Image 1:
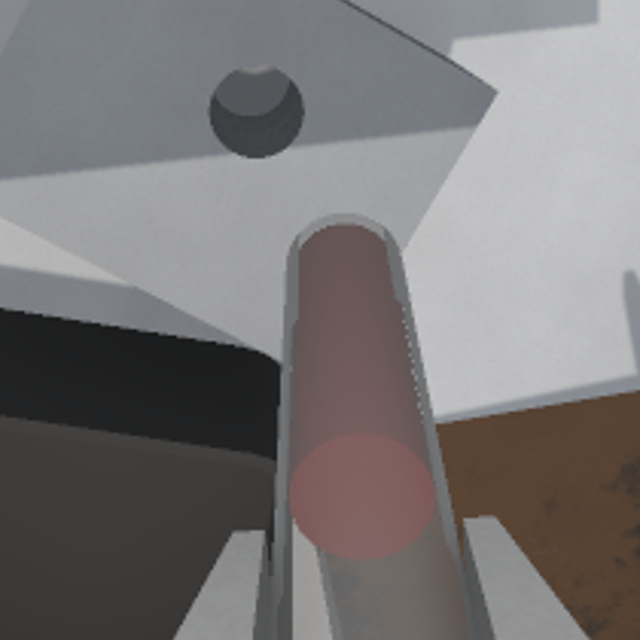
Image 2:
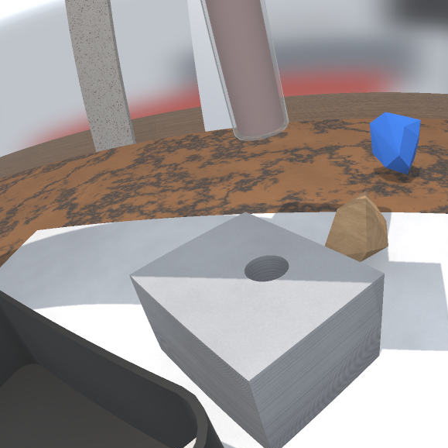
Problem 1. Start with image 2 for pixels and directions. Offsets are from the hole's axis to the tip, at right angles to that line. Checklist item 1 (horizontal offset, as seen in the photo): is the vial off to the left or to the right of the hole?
Right
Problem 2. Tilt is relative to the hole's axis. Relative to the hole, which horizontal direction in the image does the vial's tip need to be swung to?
Left
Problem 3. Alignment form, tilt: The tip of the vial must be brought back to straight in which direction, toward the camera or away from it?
The tip must be brought back 3.6° toward the camera.
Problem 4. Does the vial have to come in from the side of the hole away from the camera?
No
